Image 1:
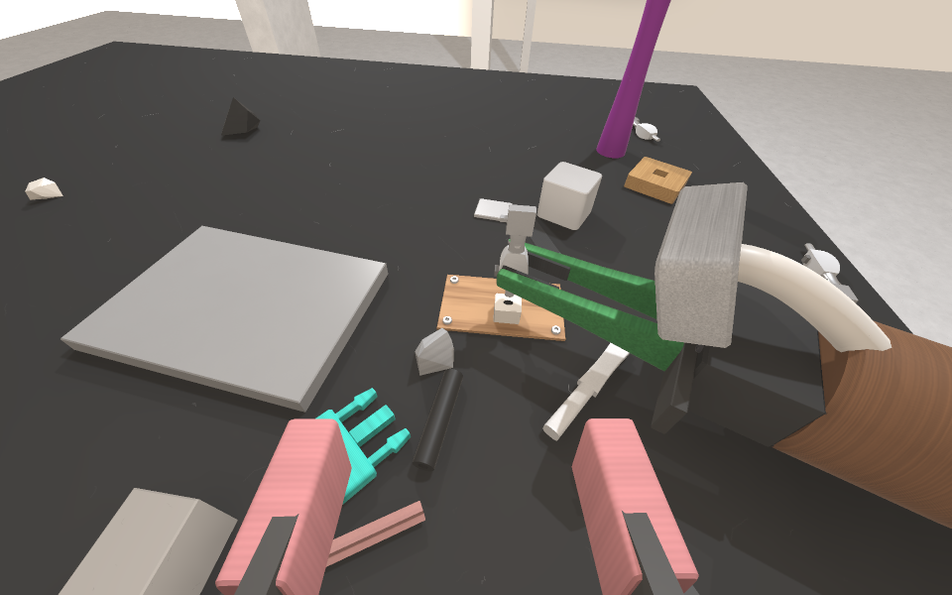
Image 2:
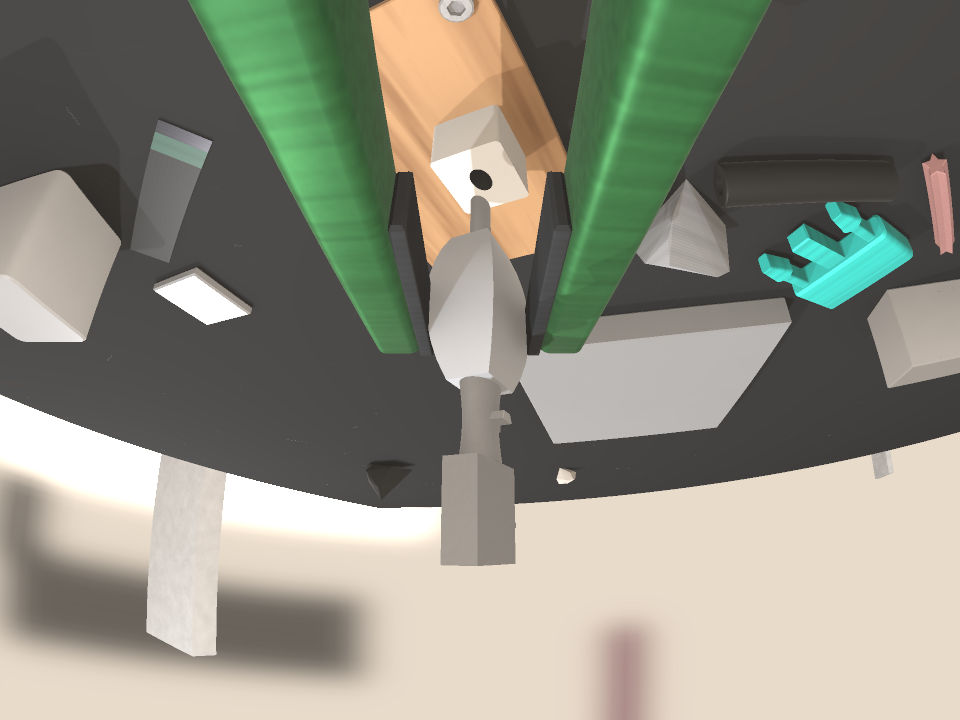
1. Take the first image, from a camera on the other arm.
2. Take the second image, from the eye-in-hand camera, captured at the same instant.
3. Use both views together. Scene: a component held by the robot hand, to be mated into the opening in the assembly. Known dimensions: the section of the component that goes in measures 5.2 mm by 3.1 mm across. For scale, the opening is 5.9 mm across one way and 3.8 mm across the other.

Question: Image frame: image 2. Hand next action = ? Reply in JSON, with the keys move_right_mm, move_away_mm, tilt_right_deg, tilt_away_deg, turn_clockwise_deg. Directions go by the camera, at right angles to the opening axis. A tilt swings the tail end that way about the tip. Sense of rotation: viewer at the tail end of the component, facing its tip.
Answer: {"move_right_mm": 0.1, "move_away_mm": -0.2, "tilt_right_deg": 0, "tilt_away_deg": 0, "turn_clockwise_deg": 0}
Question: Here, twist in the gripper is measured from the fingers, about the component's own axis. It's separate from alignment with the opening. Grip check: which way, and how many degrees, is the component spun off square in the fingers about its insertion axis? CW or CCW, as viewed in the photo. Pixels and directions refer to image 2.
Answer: CCW 24.6°
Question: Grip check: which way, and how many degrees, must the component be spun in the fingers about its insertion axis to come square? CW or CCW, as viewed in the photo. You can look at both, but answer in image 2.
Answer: CW 24.6°
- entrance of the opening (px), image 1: (508, 302)
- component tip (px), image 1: (509, 295)
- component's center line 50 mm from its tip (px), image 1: (520, 224)
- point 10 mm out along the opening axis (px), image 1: (510, 290)
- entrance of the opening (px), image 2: (481, 180)
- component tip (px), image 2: (480, 204)
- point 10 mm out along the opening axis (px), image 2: (481, 220)
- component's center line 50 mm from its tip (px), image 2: (480, 496)
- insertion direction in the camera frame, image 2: [0.00, -0.92, 0.40]
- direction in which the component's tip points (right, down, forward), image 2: [0.00, -0.92, 0.40]
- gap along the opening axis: 6.0 mm
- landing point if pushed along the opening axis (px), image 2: (480, 180)
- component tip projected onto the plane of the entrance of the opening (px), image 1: (508, 302)
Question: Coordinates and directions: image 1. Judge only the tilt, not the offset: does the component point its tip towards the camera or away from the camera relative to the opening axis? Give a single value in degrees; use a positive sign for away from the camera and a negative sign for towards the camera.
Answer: 0.1
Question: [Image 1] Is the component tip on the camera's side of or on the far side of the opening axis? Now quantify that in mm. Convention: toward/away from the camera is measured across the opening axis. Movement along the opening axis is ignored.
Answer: far side, 0.2 mm
